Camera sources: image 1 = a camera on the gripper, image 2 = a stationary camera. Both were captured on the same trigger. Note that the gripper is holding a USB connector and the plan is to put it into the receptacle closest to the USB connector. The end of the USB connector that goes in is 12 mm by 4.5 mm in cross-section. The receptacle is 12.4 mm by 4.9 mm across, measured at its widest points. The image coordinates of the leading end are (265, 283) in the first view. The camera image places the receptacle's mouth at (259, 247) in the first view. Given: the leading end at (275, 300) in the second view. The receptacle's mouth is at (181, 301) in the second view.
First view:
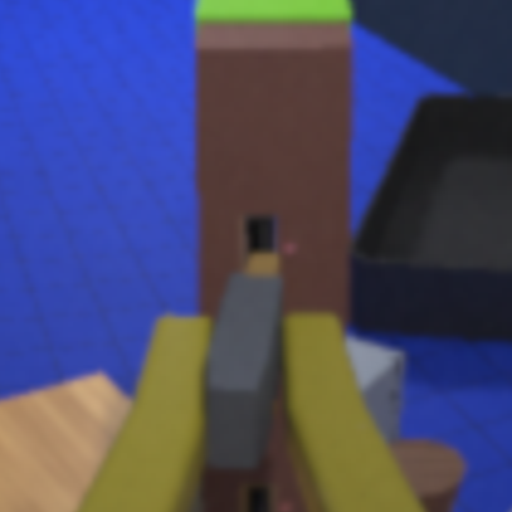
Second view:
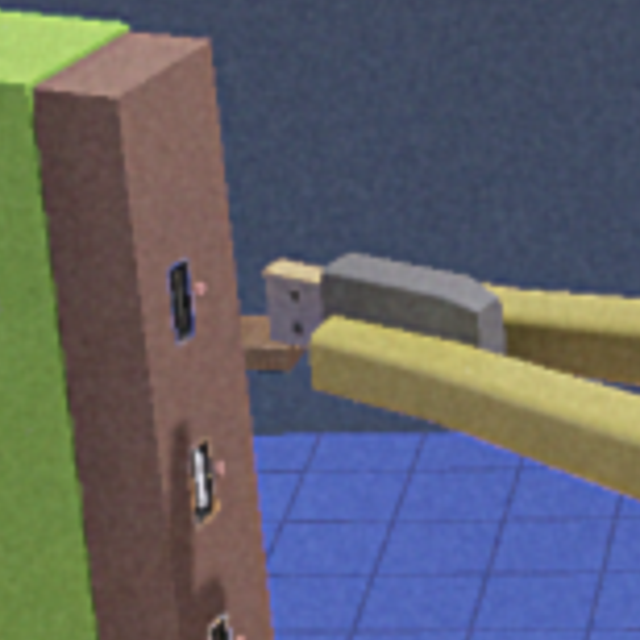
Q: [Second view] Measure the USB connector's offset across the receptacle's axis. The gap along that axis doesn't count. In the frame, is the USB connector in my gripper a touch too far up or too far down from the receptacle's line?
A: up
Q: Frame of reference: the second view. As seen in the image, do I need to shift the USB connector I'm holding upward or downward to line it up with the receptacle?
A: downward
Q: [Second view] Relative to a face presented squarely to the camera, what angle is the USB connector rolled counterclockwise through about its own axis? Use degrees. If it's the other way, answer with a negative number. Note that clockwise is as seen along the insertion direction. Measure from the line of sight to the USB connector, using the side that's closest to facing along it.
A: 29
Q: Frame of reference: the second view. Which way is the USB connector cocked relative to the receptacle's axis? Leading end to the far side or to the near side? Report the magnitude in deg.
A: 5° to the far side
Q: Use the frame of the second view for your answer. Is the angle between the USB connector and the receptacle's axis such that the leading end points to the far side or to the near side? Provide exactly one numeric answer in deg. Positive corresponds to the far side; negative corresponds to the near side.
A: 5
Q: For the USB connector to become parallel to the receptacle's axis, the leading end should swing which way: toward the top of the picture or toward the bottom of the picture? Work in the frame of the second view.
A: Down
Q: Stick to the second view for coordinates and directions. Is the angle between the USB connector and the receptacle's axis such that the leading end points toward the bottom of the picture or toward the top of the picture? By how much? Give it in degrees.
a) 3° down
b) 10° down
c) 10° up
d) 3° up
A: d
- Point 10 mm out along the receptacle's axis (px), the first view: (259, 274)
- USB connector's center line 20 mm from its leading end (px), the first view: (250, 348)
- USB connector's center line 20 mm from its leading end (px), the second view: (380, 322)
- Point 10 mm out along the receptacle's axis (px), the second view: (235, 309)
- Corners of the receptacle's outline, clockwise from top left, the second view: (168, 271), (185, 259), (194, 332), (177, 344)
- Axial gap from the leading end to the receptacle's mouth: 16.8 mm
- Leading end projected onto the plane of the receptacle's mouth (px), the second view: (183, 287)
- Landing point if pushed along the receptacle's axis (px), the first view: (264, 237)
